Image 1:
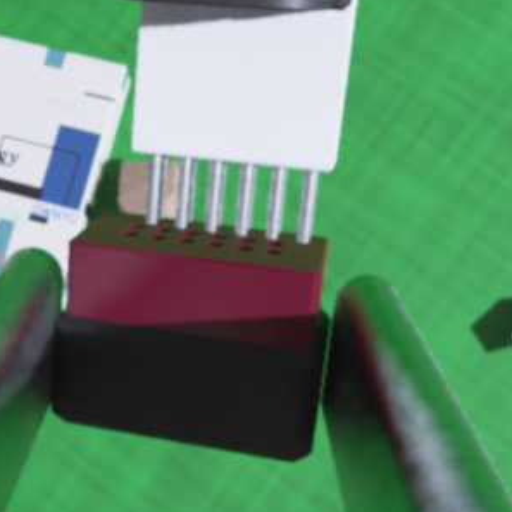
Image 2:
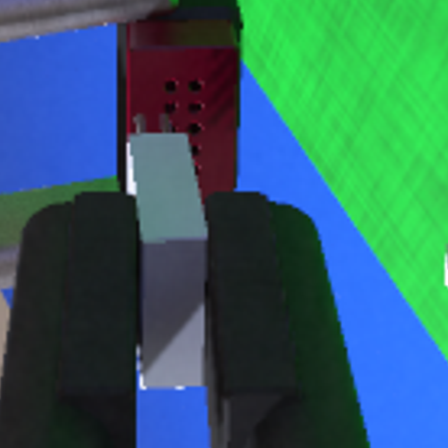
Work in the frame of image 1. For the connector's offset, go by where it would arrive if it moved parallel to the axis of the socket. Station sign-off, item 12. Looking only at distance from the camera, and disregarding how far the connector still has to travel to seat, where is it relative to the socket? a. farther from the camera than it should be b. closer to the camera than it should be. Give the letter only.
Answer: b
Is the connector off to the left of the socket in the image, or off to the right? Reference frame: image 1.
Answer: It's off to the right.
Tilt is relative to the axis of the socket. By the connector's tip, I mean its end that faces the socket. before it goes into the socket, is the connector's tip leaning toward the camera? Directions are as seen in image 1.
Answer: yes
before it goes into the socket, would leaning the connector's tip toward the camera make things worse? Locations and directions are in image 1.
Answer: yes
